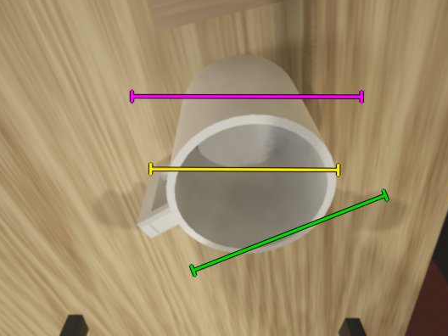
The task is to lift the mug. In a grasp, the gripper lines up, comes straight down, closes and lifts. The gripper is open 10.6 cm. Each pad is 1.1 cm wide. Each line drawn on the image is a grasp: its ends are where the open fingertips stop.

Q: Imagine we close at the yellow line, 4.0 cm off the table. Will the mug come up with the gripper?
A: Yes
